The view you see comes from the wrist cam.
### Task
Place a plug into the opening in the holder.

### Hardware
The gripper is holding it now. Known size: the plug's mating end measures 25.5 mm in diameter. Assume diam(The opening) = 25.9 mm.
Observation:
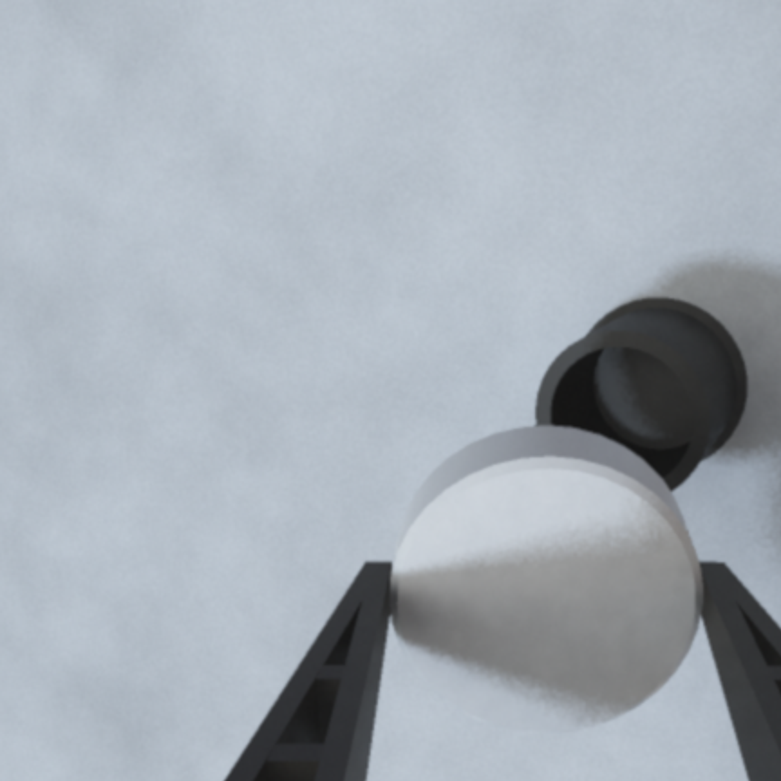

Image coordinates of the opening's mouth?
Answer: (620,418)

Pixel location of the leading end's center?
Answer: (536,493)

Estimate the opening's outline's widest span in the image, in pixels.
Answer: 146 px

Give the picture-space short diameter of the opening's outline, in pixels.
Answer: 138 px

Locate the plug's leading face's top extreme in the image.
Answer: (537,426)

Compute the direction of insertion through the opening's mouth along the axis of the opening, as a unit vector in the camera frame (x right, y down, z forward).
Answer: [0.36, -0.22, 0.91]

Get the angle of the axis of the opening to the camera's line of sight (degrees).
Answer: 19°

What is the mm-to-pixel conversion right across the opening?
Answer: 5.5

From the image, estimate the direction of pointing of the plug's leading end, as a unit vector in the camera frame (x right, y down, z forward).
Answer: [0.02, -0.35, 0.94]

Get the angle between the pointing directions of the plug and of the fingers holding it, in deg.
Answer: 0°

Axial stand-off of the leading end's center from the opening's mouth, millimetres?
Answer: 48.3 mm

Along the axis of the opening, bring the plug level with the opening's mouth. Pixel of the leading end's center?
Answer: (620,419)

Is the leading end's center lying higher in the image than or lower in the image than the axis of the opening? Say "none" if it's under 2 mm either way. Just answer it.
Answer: none

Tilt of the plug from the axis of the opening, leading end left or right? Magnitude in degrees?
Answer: left, 20°

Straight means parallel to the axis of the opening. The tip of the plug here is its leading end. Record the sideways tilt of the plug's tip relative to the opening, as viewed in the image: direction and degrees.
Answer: Left, 20°

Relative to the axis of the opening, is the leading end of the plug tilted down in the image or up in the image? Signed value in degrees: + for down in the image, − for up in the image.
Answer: -7

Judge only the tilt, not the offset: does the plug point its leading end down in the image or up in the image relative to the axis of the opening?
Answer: up

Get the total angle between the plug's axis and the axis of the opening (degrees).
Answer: 21°
